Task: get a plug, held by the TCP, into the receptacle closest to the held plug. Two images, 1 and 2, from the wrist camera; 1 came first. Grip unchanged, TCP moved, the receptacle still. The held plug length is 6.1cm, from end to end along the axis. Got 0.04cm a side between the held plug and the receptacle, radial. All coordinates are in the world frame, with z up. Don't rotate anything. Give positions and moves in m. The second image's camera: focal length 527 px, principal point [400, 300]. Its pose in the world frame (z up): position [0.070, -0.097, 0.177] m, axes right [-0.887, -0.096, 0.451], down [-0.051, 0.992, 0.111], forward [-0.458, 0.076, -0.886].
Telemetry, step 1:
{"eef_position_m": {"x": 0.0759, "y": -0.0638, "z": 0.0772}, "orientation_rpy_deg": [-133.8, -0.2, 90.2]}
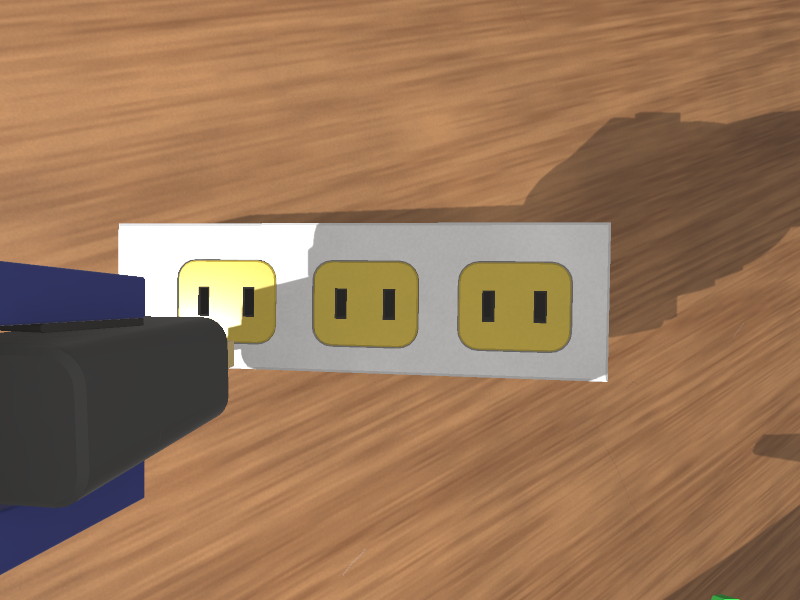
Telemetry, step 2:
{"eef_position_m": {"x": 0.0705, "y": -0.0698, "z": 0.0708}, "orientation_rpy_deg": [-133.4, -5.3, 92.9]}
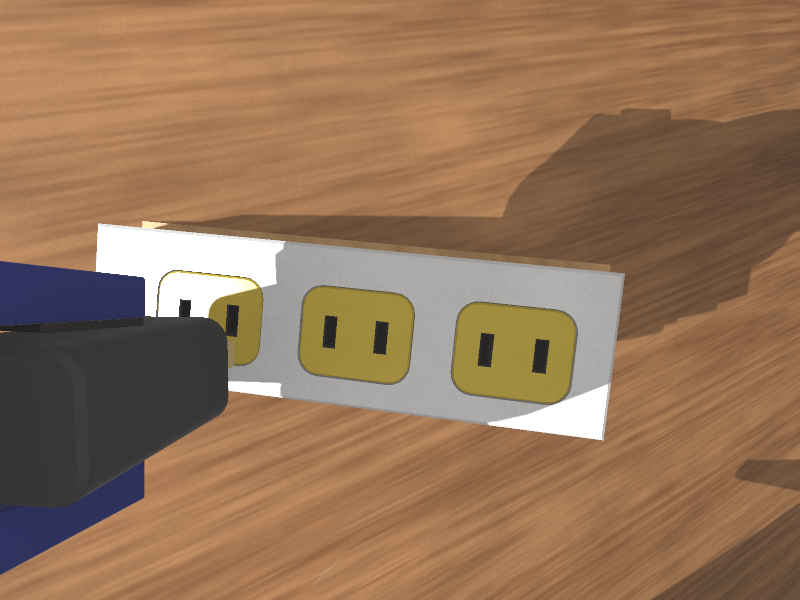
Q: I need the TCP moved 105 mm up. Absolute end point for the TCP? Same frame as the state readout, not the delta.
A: {"x": 0.0705, "y": -0.0698, "z": 0.1758}

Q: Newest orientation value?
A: [-133.4, -5.3, 92.9]
